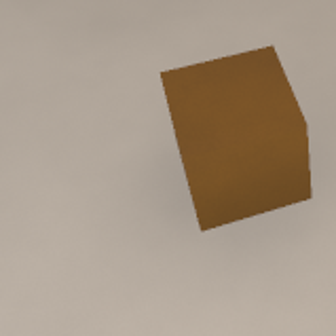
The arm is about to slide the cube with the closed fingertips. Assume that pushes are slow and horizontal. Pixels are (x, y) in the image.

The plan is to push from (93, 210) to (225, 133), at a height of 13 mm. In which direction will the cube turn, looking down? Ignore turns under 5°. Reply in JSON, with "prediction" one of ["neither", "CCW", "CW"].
{"prediction": "CW"}
